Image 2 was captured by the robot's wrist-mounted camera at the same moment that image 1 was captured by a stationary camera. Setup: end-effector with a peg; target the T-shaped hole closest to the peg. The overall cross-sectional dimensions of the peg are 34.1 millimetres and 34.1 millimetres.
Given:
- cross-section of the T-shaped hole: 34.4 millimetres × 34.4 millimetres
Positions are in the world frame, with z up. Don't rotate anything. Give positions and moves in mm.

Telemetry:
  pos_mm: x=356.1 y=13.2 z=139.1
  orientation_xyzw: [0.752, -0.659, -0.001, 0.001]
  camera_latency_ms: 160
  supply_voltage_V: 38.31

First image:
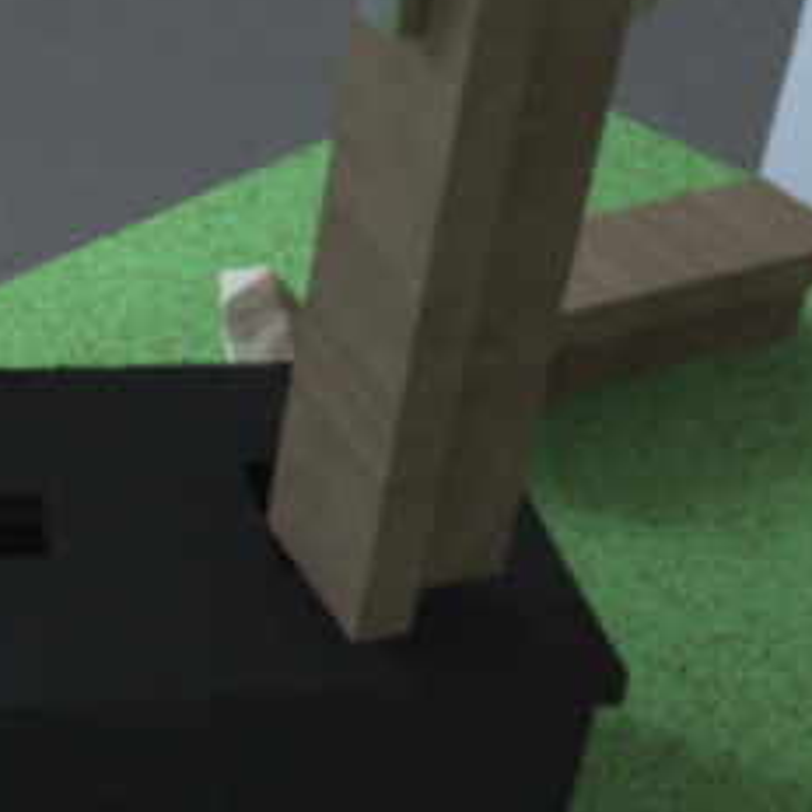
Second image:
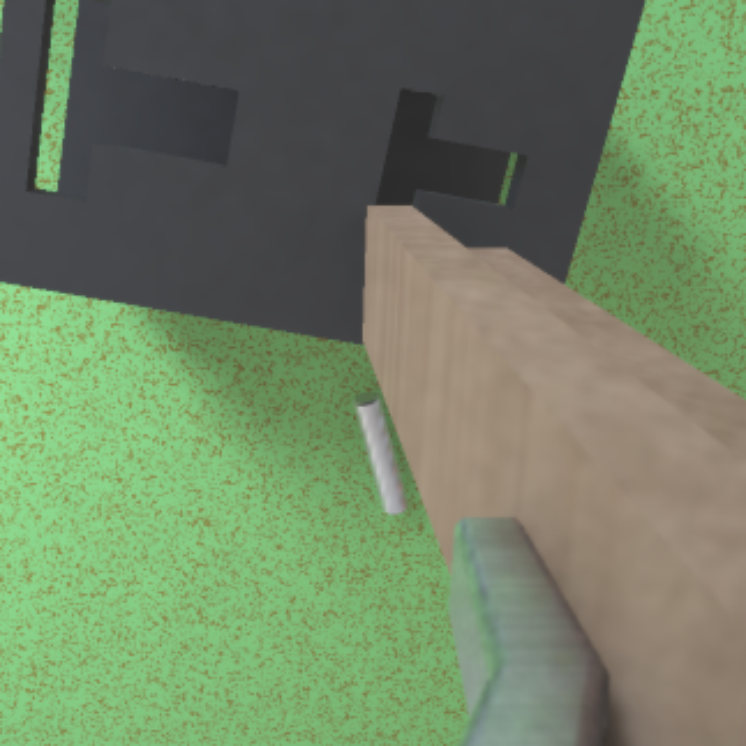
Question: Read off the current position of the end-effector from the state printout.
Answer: x=356.1 y=13.2 z=139.1
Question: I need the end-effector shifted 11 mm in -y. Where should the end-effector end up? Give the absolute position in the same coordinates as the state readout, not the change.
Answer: x=356.1 y=2.2 z=139.1
